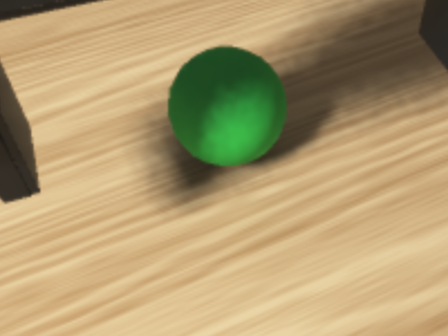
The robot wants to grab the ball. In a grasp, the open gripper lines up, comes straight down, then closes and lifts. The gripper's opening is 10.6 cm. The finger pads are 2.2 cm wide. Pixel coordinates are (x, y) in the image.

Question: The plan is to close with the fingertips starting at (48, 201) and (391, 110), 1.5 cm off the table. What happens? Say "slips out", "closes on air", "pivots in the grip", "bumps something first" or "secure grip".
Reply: secure grip
